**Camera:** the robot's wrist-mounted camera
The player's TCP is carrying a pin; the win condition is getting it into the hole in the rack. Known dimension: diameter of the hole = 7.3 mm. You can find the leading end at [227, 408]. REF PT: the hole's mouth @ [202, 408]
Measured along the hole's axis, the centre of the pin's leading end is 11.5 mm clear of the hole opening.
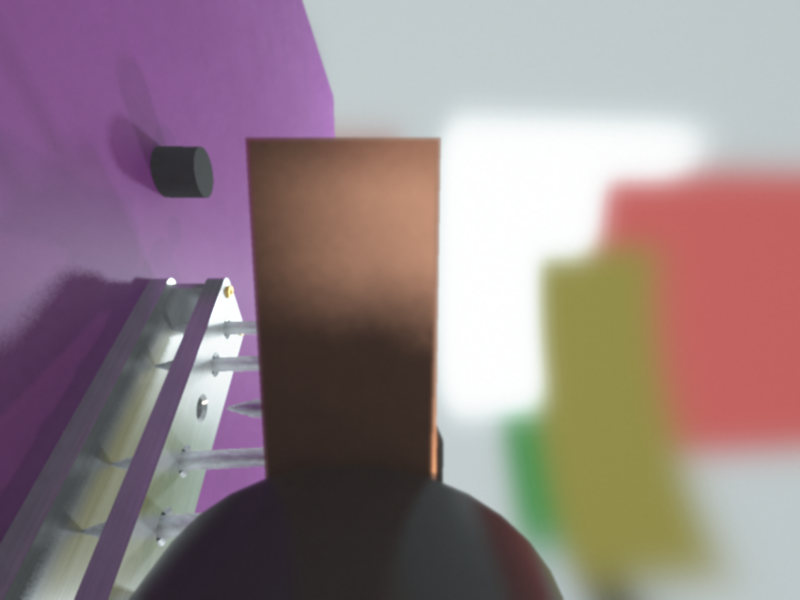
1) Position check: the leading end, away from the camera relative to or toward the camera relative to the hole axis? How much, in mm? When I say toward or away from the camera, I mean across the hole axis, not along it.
Toward, 9.1 mm
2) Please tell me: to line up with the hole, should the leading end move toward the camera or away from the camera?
Away
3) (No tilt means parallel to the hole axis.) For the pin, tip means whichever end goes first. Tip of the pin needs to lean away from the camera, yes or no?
No
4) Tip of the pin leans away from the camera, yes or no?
Yes
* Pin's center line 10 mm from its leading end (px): [257, 408]
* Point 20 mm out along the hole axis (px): [260, 405]
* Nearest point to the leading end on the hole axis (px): [235, 406]
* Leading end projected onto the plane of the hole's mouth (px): [191, 409]
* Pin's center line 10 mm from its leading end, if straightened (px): [258, 407]
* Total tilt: 5.6°
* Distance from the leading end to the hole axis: 9.2 mm
